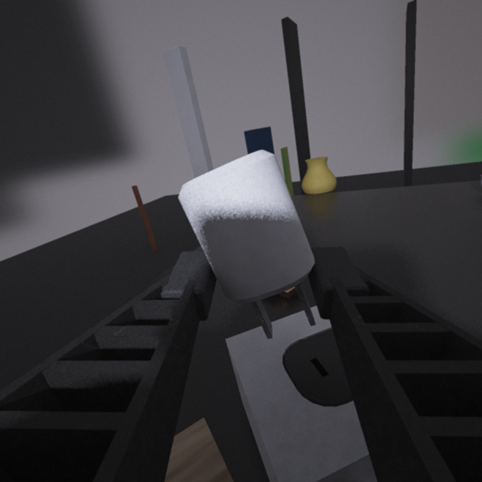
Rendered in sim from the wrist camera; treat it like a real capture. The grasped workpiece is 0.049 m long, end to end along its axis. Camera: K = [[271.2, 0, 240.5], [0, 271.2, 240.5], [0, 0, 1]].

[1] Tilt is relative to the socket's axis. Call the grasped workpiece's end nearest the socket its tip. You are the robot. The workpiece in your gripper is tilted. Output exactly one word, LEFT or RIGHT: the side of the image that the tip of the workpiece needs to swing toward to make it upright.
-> LEFT
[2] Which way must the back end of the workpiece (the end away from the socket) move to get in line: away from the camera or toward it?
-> Toward it
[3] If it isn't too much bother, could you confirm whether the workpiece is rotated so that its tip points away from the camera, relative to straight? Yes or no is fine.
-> No
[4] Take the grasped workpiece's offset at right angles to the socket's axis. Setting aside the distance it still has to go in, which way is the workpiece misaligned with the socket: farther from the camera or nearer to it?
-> Farther
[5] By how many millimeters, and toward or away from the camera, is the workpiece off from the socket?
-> 1.5 mm away from the camera.
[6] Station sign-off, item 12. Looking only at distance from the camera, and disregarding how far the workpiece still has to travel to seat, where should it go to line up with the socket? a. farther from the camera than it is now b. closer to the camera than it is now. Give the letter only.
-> b
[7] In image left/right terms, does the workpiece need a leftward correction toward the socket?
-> No
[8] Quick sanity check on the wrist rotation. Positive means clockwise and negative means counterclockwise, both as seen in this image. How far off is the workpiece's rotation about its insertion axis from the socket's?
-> 20°
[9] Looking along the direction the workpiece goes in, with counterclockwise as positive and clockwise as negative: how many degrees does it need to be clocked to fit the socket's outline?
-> 20°
